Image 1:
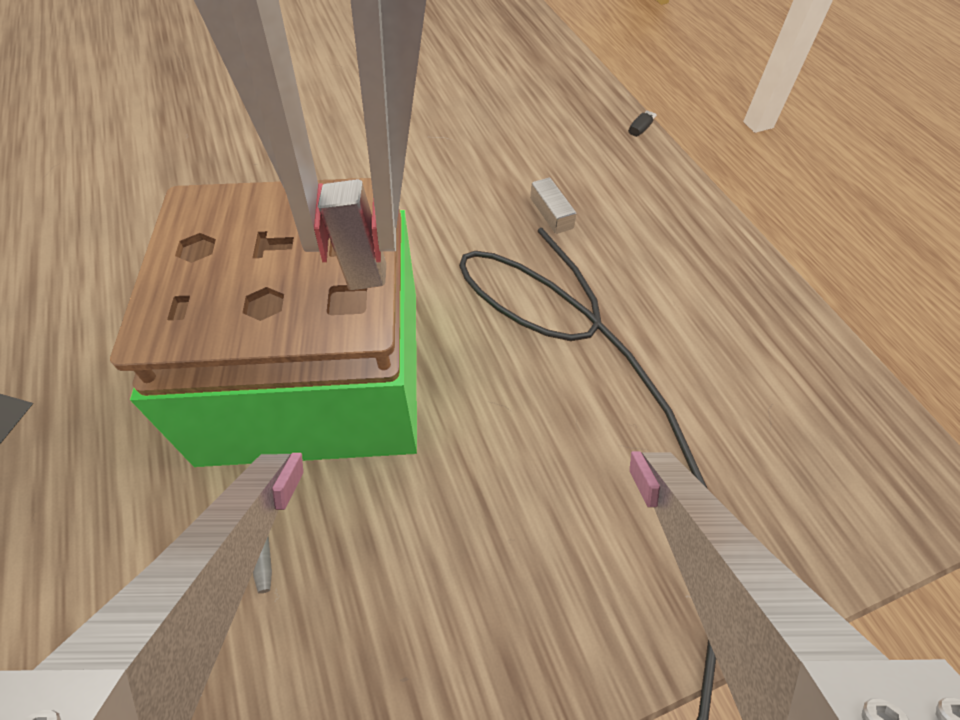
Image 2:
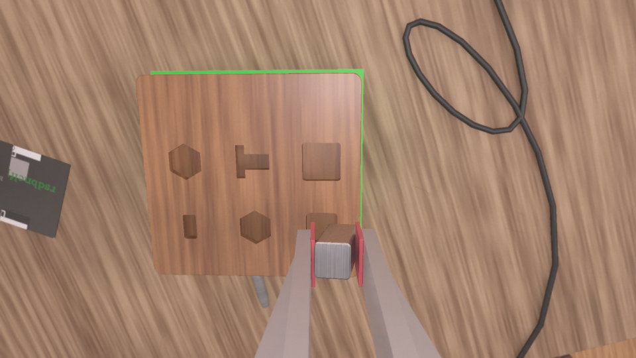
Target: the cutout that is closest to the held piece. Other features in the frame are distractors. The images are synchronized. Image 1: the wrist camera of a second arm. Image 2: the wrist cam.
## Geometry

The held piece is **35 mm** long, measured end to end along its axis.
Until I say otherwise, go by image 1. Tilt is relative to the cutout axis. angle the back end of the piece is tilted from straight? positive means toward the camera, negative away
-9°
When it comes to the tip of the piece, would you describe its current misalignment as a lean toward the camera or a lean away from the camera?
Toward
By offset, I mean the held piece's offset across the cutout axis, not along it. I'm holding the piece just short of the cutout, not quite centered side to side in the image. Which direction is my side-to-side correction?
Leftward.
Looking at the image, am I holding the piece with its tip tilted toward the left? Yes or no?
No
